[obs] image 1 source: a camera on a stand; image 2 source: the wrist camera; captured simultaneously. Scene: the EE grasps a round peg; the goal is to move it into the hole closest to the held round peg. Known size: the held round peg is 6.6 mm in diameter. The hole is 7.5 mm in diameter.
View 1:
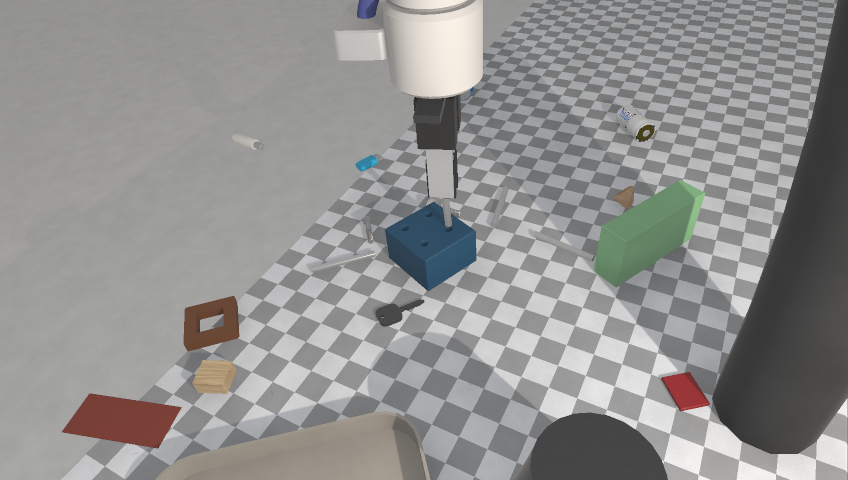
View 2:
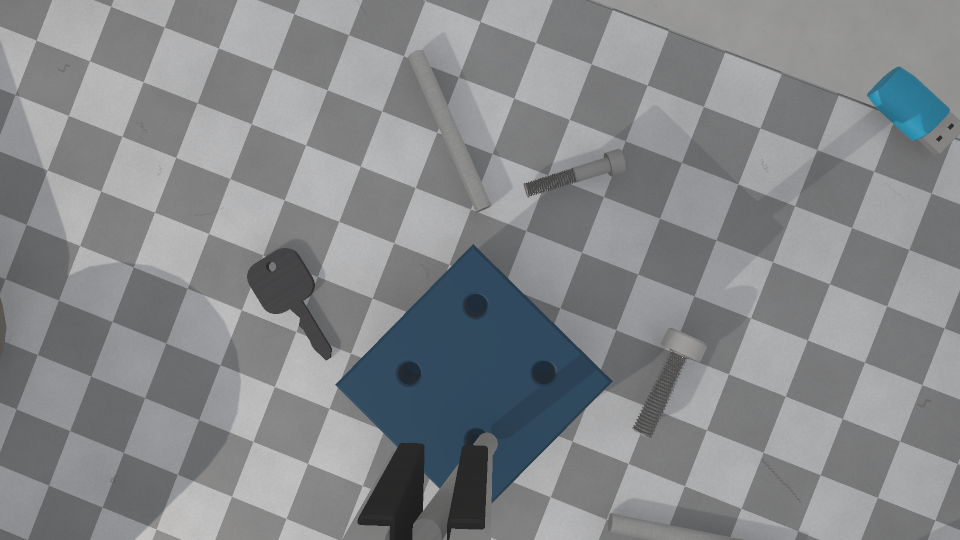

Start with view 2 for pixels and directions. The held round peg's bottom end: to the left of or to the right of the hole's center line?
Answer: right
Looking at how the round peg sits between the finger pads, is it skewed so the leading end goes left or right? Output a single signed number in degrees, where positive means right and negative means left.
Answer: 10
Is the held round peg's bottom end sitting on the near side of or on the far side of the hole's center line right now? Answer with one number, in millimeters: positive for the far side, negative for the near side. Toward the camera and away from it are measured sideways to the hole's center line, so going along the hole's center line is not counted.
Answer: -0.5
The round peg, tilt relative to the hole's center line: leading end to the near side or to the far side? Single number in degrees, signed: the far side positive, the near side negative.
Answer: 0
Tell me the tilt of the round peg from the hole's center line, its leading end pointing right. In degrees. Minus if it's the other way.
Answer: 10
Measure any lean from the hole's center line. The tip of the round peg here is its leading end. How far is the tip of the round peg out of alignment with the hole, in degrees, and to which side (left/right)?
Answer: 10 degrees, right
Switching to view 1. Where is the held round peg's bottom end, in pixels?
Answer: x=448, y=224
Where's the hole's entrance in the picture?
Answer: x=448, y=228
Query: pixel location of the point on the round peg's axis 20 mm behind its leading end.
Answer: x=446, y=210
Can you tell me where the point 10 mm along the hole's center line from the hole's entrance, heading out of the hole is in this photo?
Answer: x=448, y=220
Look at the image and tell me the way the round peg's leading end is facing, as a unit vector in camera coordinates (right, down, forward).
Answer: [0.11, 0.62, 0.78]
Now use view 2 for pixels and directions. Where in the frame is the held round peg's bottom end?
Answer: x=487, y=443
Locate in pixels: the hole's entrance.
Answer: x=477, y=440
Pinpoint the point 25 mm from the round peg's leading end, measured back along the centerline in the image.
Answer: x=469, y=469
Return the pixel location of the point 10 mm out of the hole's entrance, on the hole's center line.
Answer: x=475, y=450
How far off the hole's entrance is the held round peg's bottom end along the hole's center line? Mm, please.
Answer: 3.0 mm
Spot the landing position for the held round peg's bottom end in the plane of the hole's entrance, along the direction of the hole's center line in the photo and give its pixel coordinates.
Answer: x=487, y=440
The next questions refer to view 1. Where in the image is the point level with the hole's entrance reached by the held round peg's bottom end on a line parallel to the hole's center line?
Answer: x=448, y=226
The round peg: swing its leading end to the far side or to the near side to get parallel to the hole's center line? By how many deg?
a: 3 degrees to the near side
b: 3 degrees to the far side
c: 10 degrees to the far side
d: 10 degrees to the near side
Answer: d
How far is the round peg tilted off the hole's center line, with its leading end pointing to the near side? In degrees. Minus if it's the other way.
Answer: -10
